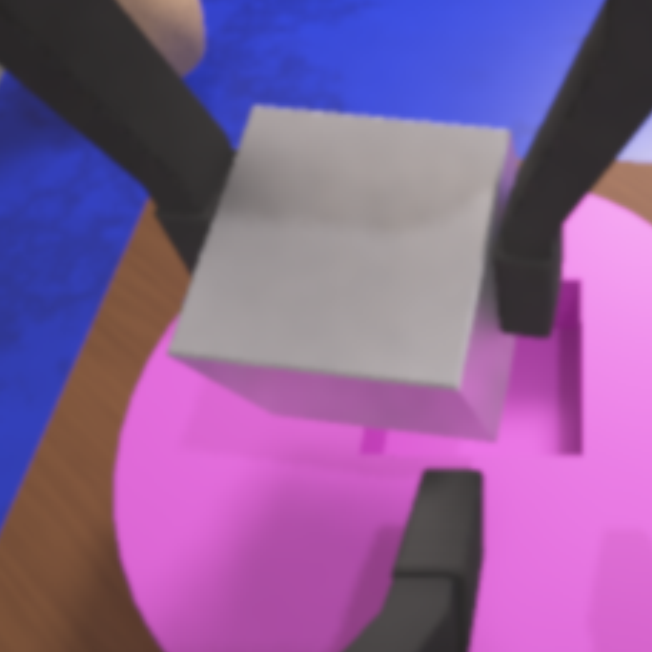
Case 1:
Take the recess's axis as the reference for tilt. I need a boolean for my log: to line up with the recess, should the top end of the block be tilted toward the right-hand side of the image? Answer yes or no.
yes

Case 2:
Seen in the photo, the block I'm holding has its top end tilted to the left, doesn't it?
Yes

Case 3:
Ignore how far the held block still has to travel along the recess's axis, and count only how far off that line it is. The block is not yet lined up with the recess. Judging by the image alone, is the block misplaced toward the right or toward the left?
Toward the left

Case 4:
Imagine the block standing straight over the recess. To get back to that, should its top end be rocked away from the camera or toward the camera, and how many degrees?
Away from the camera, 13 degrees.

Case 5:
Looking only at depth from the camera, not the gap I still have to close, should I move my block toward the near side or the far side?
Toward the far side.

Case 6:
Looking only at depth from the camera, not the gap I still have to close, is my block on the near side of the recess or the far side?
It's on the near side.

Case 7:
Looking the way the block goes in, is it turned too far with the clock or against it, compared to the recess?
With it

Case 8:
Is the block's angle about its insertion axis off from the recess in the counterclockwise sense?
No.

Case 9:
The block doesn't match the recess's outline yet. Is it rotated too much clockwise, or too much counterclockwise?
It's rotated too much clockwise.
